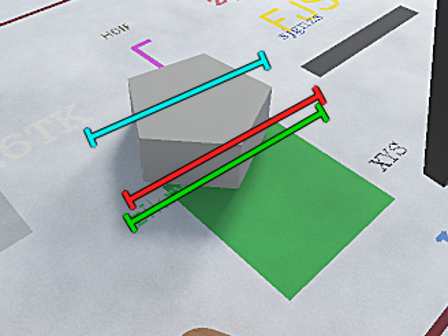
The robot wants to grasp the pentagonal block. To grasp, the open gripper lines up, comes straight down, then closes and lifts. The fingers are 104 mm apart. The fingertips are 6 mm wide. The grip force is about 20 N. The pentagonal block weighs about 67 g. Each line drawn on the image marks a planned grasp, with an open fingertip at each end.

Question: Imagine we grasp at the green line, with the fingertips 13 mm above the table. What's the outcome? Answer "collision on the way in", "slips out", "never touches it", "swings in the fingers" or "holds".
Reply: slips out
